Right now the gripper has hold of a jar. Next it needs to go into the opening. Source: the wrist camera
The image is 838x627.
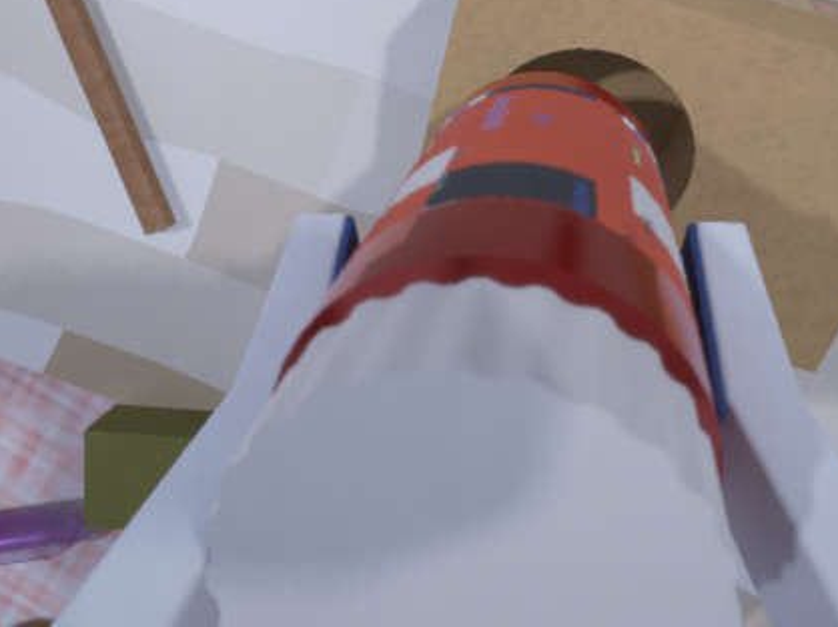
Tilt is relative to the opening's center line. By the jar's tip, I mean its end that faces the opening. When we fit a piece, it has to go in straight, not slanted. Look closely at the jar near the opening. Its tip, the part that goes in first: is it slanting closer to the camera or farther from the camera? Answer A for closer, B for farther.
B

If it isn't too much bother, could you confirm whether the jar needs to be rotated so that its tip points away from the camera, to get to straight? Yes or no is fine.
No

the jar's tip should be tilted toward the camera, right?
yes

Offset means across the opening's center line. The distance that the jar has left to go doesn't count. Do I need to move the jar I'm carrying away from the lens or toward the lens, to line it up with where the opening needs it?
I need to move it toward the lens.

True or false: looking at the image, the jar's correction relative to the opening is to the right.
True

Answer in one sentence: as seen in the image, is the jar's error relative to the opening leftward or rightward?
Its error is leftward.

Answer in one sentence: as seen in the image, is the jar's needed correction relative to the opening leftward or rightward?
Its needed correction is rightward.
